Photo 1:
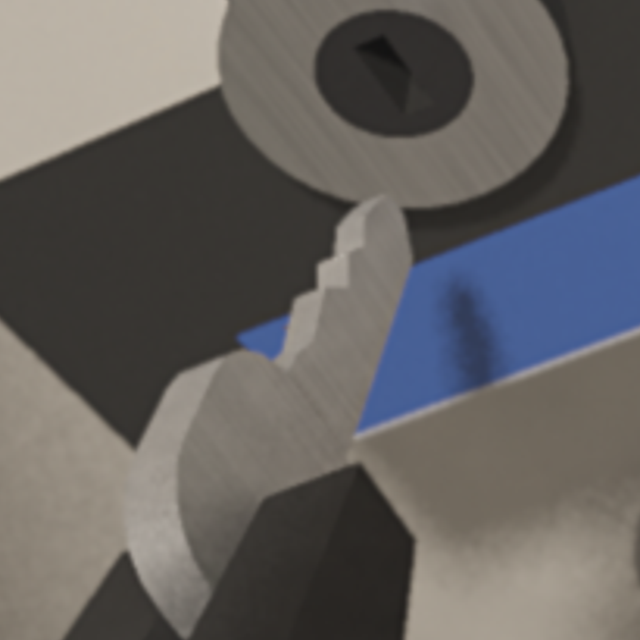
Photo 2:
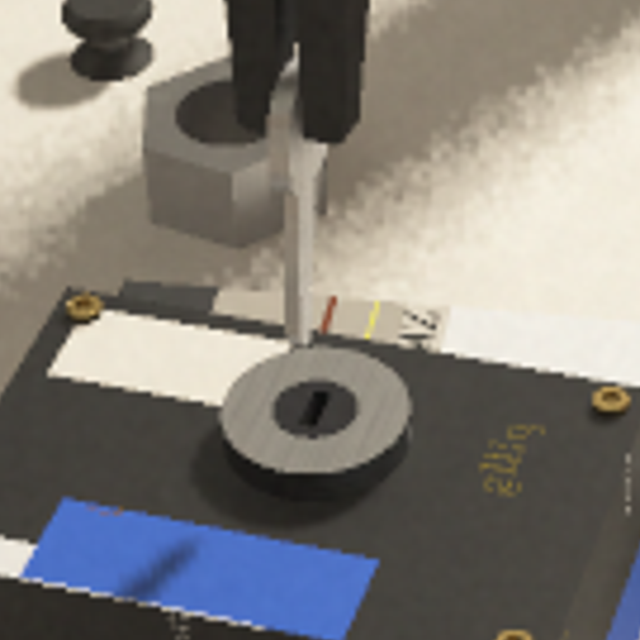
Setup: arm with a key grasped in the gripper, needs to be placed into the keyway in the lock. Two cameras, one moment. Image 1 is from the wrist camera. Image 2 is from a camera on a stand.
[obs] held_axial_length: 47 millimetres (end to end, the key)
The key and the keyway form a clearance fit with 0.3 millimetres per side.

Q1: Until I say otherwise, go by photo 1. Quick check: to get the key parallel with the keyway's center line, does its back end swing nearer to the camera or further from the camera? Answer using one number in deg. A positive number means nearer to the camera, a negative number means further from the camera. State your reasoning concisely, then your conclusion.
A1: If it were straight, the key would be seen about 41° from end-on
It's seen about 33° from end-on
Its back end leans 41 - 33 = 8° nearer to the camera, so its tip points further from the camera
Answer: -8

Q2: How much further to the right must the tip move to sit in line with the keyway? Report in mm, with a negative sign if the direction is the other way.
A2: -1.0

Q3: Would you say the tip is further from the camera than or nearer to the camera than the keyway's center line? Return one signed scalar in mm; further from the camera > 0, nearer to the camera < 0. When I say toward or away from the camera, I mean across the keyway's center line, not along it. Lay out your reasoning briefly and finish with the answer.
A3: Photo 1: tip at (382, 209), keyway at (394, 75)
Photo 2: tip at (300, 341), keyway at (315, 409)
Let g be the gap along the axis, d the offset away from photo 1's camera, and s the offset to the right in photo 1
s ≈ 1.0 mm
In photo 1 it looks 10.5 mm out along the axis: 0.6 g + 0.8 d = 10.5
In photo 2 it looks 10.2 mm out along the axis: 0.76 g - 0.31 d - 0.57 s = 10.2
Solving: g = 15.0 mm, d = 1.9 mm
Answer: 1.9

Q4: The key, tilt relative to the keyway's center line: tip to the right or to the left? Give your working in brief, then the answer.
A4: Tip at (382, 209)
30 mm back along its center line: (290, 451)
If it were straight, that would be at (330, 504)
The difference has a component of 48.0 px to the left
At about 15.77 px/mm, that's 48.0 / 15.77 = 3.0 mm
Its back end leans asin(3.0 / 30) = 6° that way, so its tip points to the right
Answer: Right
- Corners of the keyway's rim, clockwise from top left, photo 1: (353, 46), (383, 33), (434, 103), (404, 115)
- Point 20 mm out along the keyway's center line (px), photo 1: (365, 229)
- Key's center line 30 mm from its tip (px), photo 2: (300, 165)
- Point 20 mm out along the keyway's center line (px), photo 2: (306, 307)
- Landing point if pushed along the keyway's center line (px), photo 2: (307, 417)
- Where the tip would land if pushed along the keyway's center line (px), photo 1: (402, 96)

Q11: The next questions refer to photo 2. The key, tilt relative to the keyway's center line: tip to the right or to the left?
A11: Left

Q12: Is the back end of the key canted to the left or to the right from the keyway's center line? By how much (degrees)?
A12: Right, 4 degrees

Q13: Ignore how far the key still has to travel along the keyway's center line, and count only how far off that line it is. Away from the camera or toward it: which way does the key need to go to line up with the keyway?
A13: away

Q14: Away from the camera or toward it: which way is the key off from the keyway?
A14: toward
